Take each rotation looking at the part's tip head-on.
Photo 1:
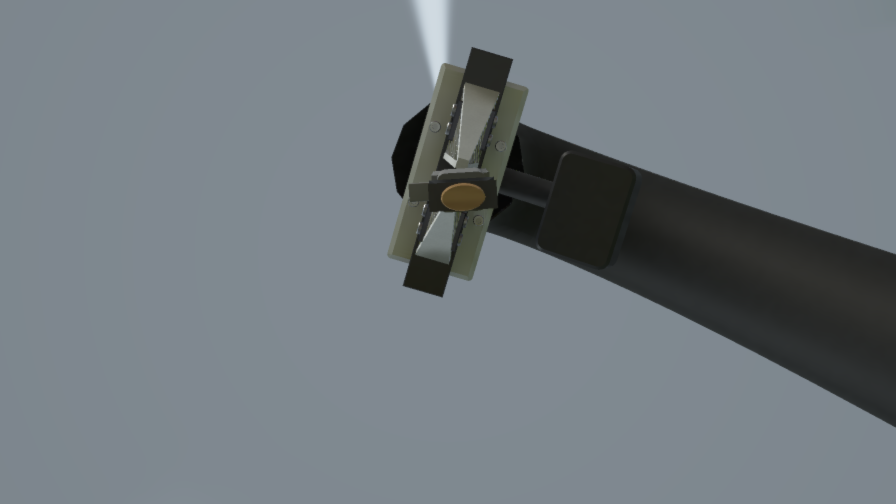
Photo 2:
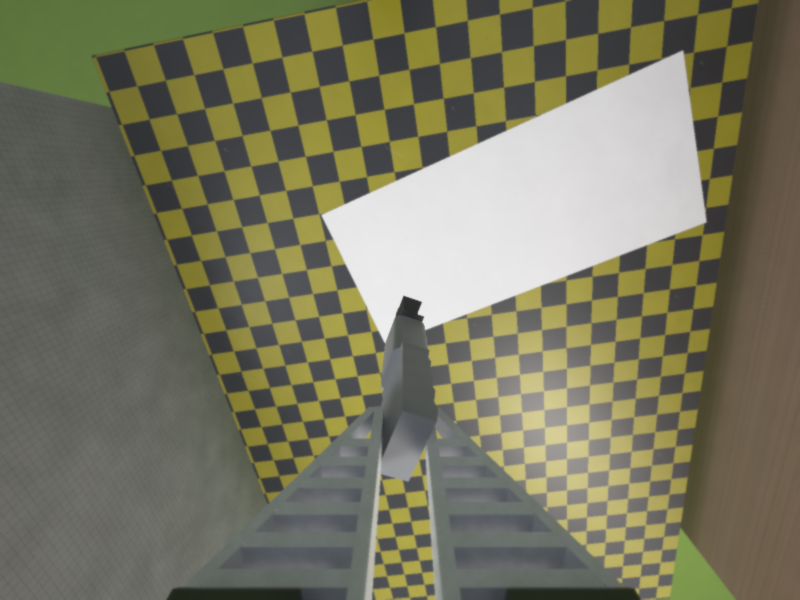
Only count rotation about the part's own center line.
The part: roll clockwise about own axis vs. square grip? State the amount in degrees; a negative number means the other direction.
-19.7
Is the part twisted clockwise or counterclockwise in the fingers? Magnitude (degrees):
19.7° counterclockwise
